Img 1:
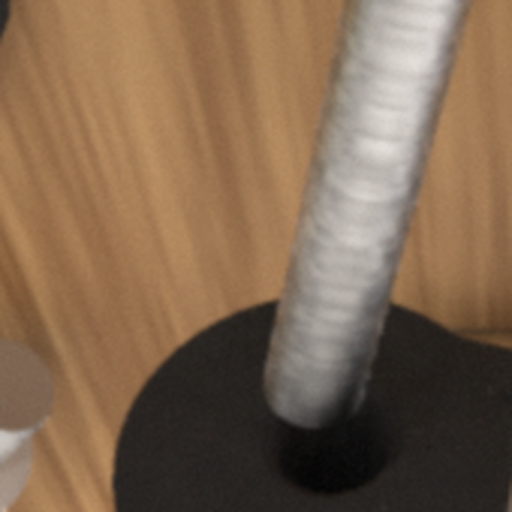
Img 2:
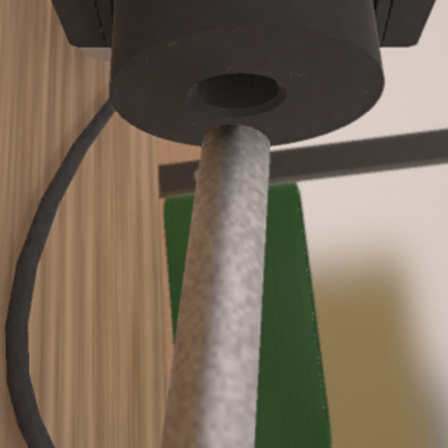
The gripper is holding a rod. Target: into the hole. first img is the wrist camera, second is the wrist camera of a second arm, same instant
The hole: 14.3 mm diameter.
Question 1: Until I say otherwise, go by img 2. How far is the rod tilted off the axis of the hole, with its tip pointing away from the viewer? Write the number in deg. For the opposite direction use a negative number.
12
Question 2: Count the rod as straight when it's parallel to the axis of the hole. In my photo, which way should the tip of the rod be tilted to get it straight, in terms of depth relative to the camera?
Toward the camera
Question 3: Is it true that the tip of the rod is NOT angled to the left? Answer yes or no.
yes
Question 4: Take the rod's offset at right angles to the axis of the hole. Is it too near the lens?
No
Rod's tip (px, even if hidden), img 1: [312, 392]
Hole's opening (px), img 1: [333, 434]
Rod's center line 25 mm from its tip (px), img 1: [352, 226]
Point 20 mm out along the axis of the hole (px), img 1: [324, 321]
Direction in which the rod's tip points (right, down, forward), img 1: [-0.22, 0.81, 0.55]
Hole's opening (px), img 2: [237, 96]
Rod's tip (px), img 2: [236, 140]
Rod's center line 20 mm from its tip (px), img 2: [225, 255]
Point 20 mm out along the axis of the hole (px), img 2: [241, 213]
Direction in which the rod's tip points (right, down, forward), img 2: [0.07, -0.82, 0.57]
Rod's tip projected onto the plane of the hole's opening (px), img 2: [235, 102]
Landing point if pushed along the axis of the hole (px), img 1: [315, 429]
